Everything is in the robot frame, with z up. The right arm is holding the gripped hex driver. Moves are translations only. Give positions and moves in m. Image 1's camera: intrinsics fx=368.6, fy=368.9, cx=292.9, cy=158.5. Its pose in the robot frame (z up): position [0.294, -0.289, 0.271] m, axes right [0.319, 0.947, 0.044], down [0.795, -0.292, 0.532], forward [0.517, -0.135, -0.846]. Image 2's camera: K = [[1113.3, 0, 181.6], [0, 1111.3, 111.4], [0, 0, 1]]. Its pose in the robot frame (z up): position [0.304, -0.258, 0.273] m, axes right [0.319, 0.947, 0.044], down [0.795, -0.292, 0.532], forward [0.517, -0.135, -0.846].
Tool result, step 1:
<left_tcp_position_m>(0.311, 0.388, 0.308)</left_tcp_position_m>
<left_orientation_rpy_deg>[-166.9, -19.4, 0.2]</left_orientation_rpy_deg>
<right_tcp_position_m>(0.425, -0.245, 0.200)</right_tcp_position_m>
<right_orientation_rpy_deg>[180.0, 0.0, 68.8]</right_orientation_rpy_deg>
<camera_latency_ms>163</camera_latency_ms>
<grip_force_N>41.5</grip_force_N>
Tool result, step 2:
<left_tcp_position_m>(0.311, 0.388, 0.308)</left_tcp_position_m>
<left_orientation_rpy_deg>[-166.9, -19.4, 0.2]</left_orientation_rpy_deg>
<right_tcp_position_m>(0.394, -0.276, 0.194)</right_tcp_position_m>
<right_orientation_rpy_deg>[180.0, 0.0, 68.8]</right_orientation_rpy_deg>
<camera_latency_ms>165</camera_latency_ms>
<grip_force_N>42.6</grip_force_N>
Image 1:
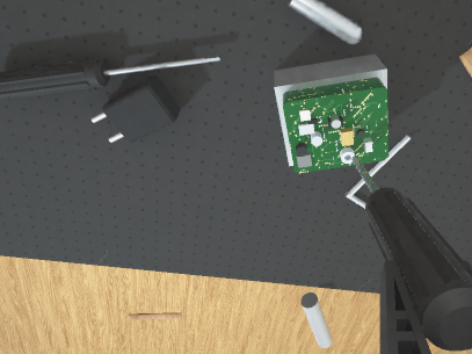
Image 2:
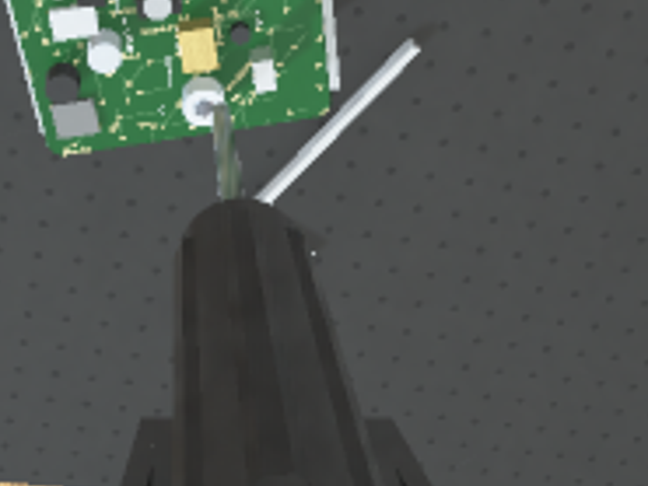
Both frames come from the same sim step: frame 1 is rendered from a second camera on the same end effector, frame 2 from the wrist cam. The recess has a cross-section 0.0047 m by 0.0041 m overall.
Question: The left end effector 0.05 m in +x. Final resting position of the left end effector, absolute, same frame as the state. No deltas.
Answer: (0.361, 0.388, 0.308)
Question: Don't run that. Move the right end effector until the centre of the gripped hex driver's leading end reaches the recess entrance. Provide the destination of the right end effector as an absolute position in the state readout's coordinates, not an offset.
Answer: (0.395, -0.280, 0.190)
